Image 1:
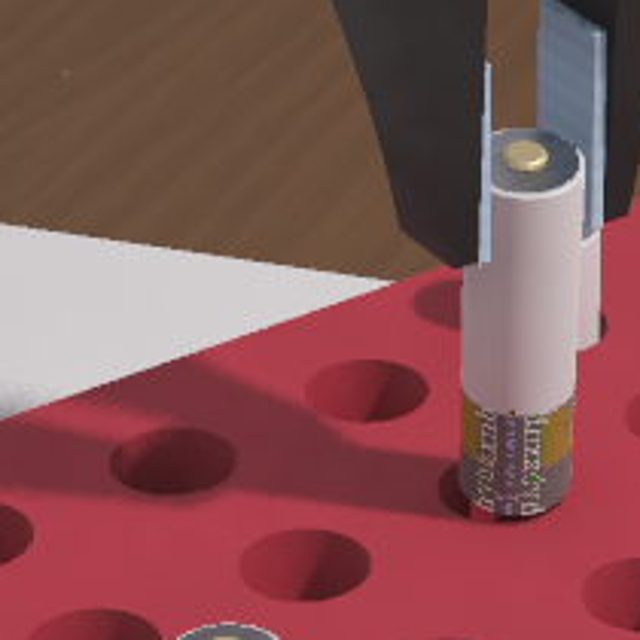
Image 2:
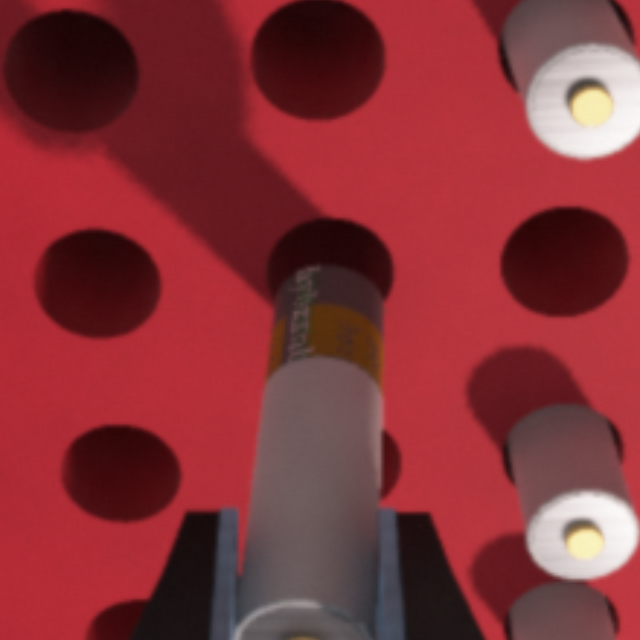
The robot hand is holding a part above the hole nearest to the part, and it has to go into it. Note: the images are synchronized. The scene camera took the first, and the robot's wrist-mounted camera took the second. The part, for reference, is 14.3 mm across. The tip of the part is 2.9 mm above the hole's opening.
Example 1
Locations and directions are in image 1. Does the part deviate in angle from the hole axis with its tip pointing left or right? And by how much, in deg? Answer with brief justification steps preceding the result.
Tip at (514, 480)
50 mm back along its center line: (525, 160)
If it were straight, that would be at (515, 127)
The difference has a component of 9.3 px right
At about 8.39 px/mm, that's 9.3 / 8.39 = 1.1 mm
Its tail end leans asin(1.1 / 50) = 1° that way, so its tip points left
Final answer: 1 degree left
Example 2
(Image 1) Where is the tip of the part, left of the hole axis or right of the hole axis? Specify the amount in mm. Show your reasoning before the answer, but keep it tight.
Tip at (514, 480), hole at (501, 488)
Gap along the axis ≈ 2.9 mm
Pushed straight in, it lands at (514, 499)
Its miss has a component of 13.1 px right
Scale that way ≈ 7.77 px/mm
Offset = 13.1 / 7.77 = 1.7 mm
Final answer: 1.7 mm right
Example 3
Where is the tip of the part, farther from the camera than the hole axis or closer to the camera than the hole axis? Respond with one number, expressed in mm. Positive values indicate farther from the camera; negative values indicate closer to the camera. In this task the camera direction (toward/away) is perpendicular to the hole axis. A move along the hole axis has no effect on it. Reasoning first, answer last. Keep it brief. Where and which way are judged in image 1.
Image 1: tip at (514, 480), hole at (501, 488)
Image 2: tip at (329, 307), hole at (330, 273)
Let g be the gap along the axis, d the offset away from image 1's camera, and s the offset to the right in image 1
s ≈ 1.7 mm
In image 1 it looks 1.0 mm out along the axis: 0.85 g + 0.53 d = 1.0
In image 2 it looks 4.2 mm out along the axis: 0.53 g - 0.69 d + 0.49 s = 4.2
Solving: g = 2.9 mm, d = -2.7 mm
Final answer: -2.7
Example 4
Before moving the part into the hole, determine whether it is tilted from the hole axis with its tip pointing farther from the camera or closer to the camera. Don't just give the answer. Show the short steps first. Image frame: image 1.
Tip at (514, 480)
50 mm back along its center line: (525, 160)
If it were straight, that would be at (515, 127)
The difference has a component of 28.6 px closer to the camera
At about 3.8 px/mm, that's 28.6 / 3.8 = 7.5 mm
Its tail end leans asin(7.5 / 50) = 9° that way, so its tip points farther from the camera
Final answer: Farther
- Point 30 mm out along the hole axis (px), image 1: (501, 283)
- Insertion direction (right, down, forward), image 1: [-0.02, 0.82, 0.57]
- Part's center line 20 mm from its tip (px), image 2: (320, 423)
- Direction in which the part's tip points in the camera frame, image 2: [0.07, -0.47, 0.88]
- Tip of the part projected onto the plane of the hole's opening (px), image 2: (329, 294)
